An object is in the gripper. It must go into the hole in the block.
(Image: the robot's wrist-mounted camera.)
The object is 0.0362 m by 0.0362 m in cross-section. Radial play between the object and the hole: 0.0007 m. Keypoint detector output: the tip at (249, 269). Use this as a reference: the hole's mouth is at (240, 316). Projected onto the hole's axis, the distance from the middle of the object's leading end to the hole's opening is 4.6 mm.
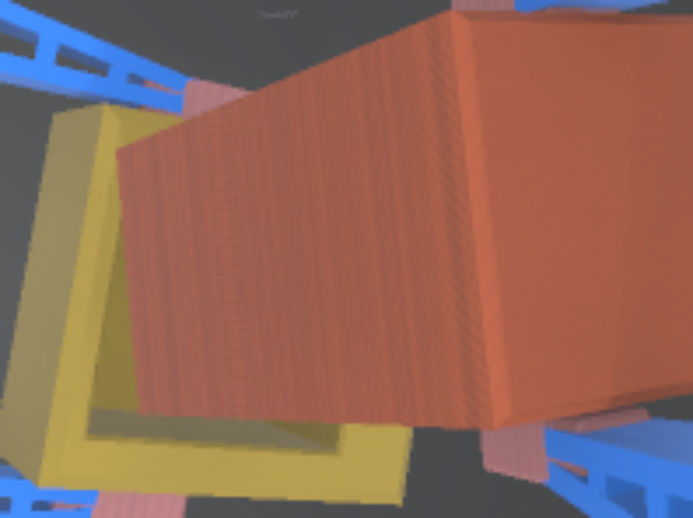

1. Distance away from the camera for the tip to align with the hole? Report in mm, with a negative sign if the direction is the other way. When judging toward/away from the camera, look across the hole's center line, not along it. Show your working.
Tip at (249, 269), hole at (240, 316)
Gap along the axis ≈ 4.6 mm
Pushed straight in, it lands at (238, 268)
Its miss has a component of 11.5 px toward the camera
Scale that way ≈ 6.59 px/mm
Offset = 11.5 / 6.59 = 1.7 mm
So: 1.7

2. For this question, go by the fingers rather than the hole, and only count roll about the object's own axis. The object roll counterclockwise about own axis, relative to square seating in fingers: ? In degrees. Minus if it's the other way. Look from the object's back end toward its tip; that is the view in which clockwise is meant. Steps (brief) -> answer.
Across its tip, its midline runs from (238, 154) to (260, 387)
Square in the fingers, that would run from (238, 154) to (260, 386)
So it's rolled about 0°
So: 0

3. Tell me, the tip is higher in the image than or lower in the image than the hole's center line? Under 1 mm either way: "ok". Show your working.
Tip at (249, 269), hole at (240, 316)
Gap along the axis ≈ 4.6 mm
Pushed straight in, it lands at (238, 268)
Its miss has a component of 46.5 px up in the image
Scale that way ≈ 6.84 px/mm
Offset = 46.5 / 6.84 = 6.8 mm
So: Higher

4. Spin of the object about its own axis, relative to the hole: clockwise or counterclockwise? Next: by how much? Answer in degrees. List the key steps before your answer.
Across its tip, its midline runs from (238, 154) to (260, 387)
Matched to the hole, that would run from (262, 156) to (235, 387)
So it's rolled about 13° counterclockwise
So: 13° counterclockwise

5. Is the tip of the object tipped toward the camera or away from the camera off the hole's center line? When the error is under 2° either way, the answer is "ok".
Toward

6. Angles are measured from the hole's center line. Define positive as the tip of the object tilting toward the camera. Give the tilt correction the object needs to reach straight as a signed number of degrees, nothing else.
-2

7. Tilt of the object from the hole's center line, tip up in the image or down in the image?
Down

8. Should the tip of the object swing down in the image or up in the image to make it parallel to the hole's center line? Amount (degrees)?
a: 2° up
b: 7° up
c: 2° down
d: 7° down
b
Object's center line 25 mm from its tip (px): (325, 257)
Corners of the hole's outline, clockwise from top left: (133, 169), (375, 209), (338, 451), (88, 434)
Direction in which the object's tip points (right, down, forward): [-0.59, 0.12, 0.80]
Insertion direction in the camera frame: [-0.54, 0.01, 0.84]
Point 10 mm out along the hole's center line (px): (263, 321)
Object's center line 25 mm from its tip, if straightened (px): (313, 279)
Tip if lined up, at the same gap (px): (250, 318)
